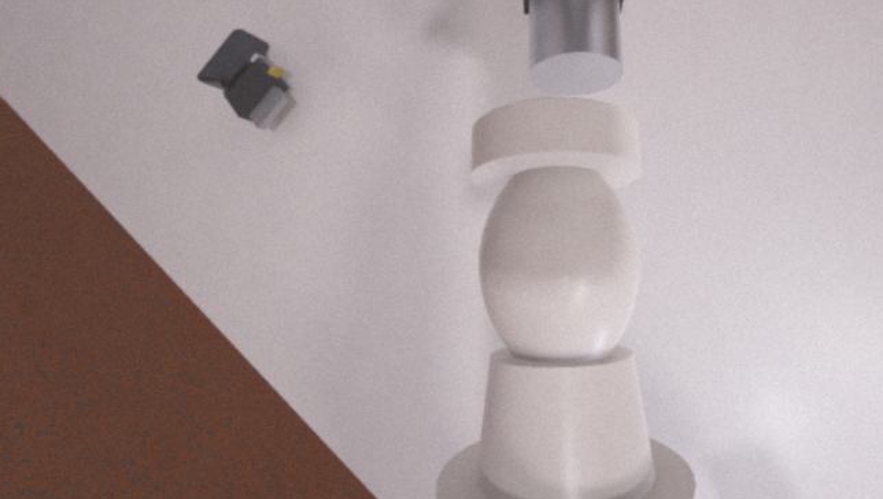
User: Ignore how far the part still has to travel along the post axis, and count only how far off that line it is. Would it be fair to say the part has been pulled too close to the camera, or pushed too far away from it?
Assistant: pulled

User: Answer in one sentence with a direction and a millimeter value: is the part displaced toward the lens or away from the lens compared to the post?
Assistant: It is displaced 4.4 mm toward the lens.

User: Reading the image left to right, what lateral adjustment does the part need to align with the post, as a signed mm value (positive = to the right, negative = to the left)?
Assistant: +4.4 mm

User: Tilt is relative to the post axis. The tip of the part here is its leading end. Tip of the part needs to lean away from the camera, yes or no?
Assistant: No
